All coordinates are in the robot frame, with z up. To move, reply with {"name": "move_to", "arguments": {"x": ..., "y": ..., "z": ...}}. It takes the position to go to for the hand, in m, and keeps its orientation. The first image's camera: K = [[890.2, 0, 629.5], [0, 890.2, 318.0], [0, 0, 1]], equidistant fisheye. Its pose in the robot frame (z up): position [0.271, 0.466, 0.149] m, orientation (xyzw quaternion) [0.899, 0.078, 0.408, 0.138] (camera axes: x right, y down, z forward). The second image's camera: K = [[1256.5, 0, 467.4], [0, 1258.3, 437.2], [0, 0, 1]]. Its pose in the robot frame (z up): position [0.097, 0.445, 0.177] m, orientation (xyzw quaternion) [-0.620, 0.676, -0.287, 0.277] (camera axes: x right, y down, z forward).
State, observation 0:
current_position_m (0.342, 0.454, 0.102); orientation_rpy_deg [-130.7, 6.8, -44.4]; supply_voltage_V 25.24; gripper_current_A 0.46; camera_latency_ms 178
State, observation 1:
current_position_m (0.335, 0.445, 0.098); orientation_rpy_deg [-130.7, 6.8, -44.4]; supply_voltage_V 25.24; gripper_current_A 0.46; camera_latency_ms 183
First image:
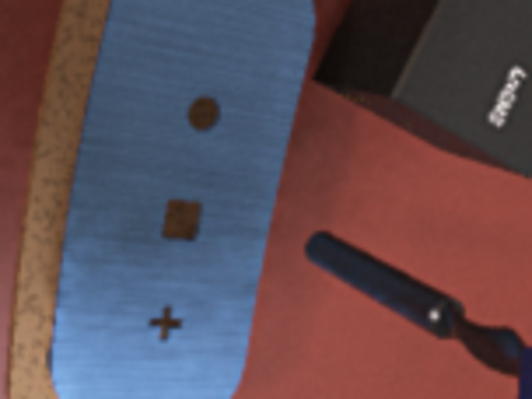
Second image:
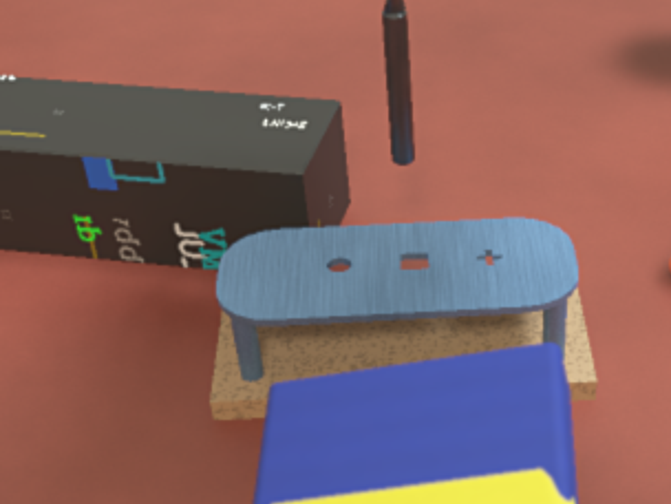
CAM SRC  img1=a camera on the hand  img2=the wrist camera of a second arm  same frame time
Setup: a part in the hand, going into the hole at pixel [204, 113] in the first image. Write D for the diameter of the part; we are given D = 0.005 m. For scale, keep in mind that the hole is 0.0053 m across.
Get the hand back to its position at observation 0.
{"name": "move_to", "arguments": {"x": 0.342, "y": 0.454, "z": 0.102}}
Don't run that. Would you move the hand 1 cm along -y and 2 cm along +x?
{"name": "move_to", "arguments": {"x": 0.355, "y": 0.435, "z": 0.098}}
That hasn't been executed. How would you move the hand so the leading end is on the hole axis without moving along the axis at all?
{"name": "move_to", "arguments": {"x": 0.319, "y": 0.460, "z": 0.098}}
